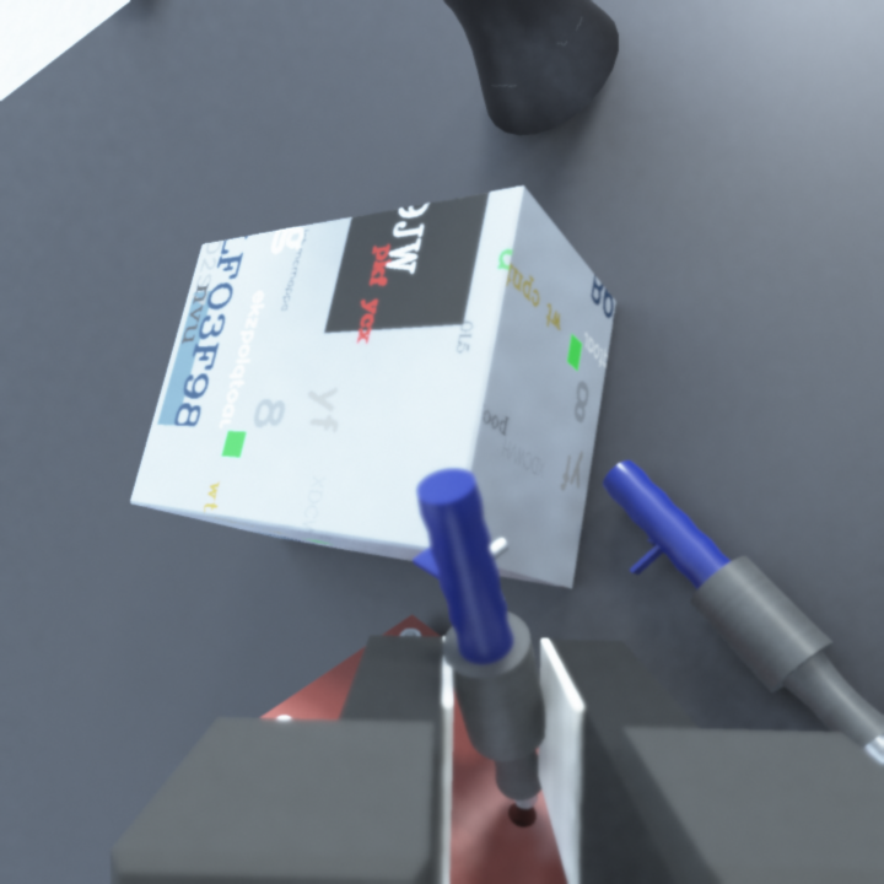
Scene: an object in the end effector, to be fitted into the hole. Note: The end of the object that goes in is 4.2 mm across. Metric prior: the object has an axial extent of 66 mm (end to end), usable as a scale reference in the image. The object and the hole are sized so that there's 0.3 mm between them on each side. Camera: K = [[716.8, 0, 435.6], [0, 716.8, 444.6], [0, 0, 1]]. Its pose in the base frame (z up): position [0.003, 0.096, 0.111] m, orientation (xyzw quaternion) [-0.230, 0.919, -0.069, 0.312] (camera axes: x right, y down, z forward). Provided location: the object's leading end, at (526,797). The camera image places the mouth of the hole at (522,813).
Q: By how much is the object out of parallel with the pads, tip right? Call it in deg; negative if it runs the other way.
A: 13

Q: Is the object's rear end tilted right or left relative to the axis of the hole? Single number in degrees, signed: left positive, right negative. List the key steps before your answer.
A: Tip at (526,797)
50 mm back along its center line: (470,581)
If it were straight, that would be at (554,575)
The difference has a component of 82.5 px left
At about 7.46 px/mm, that's 82.5 / 7.46 = 11.1 mm
Its rear end leans asin(11.1 / 50) = 13° that way, so its tip points right
=> 13

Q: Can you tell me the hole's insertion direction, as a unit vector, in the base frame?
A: [0.00, 0.77, -0.64]

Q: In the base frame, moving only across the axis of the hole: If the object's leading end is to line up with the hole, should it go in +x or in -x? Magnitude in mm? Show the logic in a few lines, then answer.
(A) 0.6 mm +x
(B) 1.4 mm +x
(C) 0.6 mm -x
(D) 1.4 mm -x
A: Move right ≈ -0.3 mm, along [-0.84, -0.35, -0.42]
Move away from the camera ≈ -1.6 mm, along [0.54, -0.54, -0.65]
x: -0.3 × -0.84 + -1.6 × 0.54 = -0.6 mm
=> C

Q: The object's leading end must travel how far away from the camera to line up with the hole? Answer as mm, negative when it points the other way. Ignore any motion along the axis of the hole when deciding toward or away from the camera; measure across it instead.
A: -1.6

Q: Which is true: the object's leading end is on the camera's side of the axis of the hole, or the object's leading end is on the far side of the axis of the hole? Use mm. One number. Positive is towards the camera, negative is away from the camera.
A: -1.6

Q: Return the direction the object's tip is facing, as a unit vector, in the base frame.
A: [-0.16, 0.65, -0.75]

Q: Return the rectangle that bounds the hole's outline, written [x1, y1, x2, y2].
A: [508, 800, 536, 827]

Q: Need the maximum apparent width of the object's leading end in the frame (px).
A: 24

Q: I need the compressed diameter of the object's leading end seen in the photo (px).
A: 23

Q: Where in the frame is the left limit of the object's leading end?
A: (514,796)

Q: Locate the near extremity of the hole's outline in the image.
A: (520,827)

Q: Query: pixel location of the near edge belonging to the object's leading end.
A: (524,809)

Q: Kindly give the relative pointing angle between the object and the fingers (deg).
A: 60

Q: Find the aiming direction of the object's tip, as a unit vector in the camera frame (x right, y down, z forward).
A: [0.21, 0.83, 0.51]

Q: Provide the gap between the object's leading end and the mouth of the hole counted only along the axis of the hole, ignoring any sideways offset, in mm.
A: 2.2

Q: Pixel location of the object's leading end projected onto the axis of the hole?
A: (523,806)

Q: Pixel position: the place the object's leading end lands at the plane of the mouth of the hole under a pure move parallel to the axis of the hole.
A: (525,805)

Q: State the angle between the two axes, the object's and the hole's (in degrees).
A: 13
